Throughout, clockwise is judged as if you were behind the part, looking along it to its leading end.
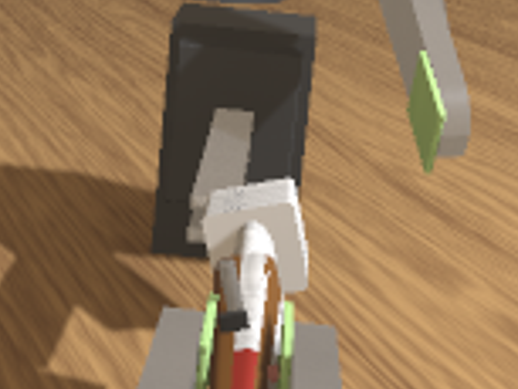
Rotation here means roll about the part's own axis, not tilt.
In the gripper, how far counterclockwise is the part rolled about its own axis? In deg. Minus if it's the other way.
17
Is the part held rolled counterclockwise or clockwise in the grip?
counterclockwise
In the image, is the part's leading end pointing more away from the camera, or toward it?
away
